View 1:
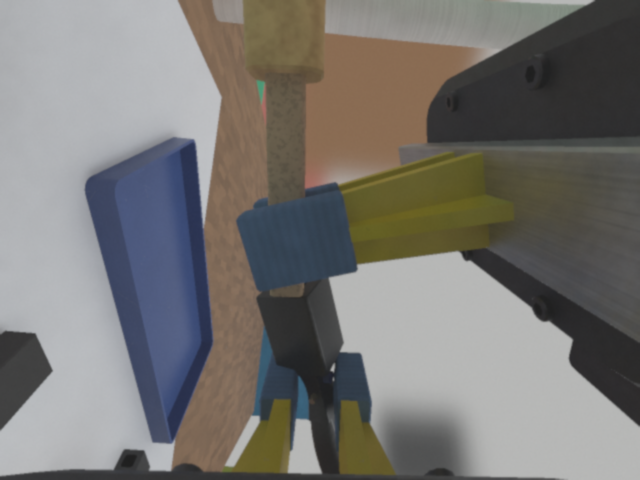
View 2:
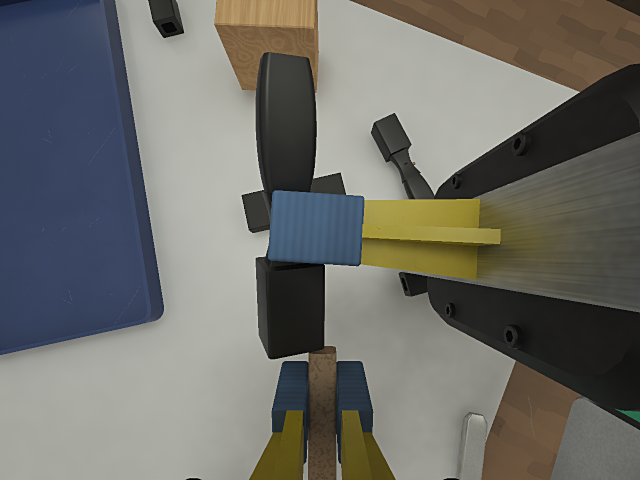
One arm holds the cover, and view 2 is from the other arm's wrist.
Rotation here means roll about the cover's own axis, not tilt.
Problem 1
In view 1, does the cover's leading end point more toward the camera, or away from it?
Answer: toward
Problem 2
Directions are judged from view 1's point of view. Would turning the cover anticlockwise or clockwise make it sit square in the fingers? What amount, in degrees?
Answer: anticlockwise, 21.5°
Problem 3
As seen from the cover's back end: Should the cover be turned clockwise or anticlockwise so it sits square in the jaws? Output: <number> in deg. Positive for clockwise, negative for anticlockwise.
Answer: 21.5
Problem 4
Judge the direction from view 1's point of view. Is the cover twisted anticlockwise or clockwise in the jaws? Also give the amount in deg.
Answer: clockwise, 21.5°
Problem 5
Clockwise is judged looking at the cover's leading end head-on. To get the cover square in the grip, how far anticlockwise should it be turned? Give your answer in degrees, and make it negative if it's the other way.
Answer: 21.5
